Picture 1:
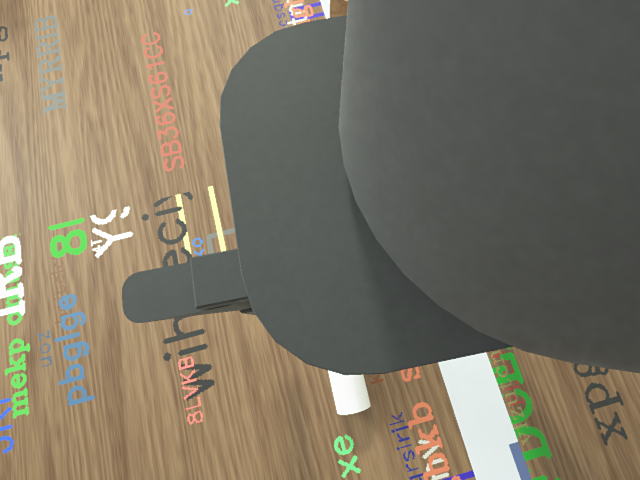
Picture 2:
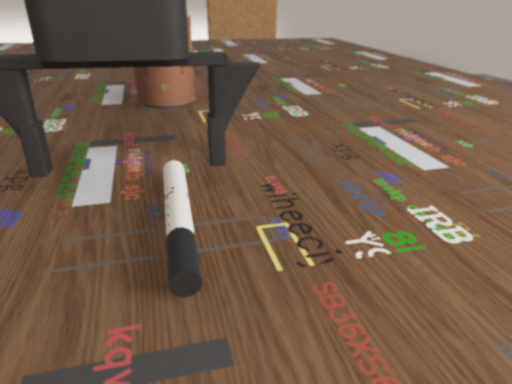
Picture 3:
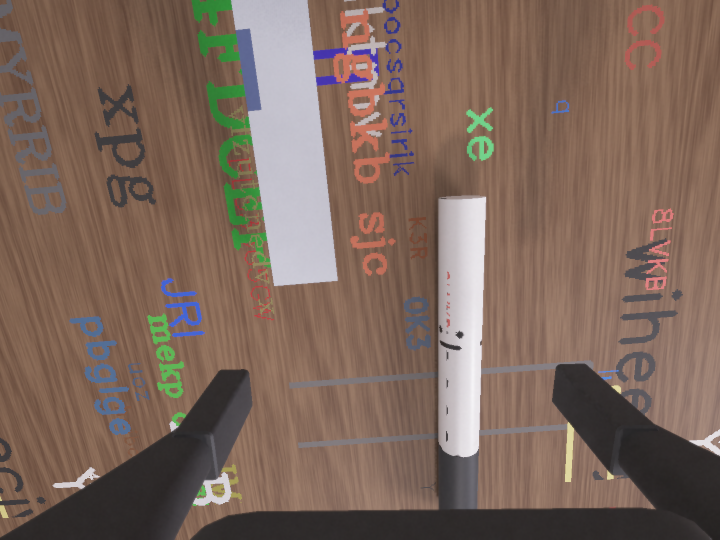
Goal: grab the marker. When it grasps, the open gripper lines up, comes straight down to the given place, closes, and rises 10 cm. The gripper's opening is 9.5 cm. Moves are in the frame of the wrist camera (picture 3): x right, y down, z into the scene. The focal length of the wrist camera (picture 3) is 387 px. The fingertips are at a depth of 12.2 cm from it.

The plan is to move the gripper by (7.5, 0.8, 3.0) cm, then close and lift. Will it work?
No

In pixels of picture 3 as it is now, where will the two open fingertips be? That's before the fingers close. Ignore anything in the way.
(461, 384) and (704, 381)

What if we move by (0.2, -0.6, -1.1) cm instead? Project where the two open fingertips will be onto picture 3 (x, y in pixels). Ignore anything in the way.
(247, 377) and (577, 371)

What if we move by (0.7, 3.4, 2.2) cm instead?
(287, 461) and (542, 458)

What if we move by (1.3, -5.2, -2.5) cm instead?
(273, 214) and (655, 205)
